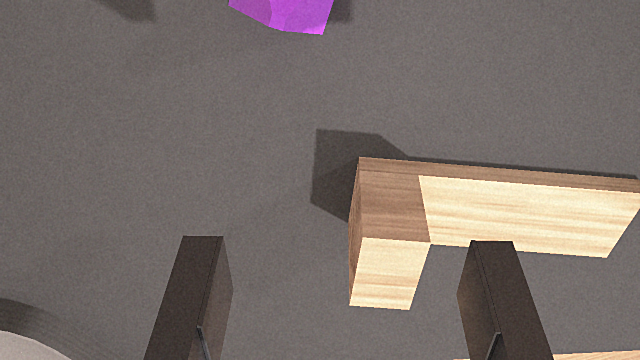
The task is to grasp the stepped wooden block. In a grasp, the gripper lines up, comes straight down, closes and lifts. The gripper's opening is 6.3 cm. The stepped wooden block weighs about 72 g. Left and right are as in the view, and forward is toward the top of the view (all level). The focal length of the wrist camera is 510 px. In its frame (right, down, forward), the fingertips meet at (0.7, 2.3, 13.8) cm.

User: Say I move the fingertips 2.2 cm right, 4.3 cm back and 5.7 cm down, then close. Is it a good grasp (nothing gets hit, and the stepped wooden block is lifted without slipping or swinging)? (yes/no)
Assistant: yes

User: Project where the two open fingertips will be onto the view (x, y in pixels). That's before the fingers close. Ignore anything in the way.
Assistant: (317, 227) and (472, 229)

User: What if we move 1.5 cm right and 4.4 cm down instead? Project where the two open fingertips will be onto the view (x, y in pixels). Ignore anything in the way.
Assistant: (296, 163) and (484, 165)

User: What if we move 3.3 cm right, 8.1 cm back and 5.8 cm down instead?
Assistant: (340, 284) and (479, 286)
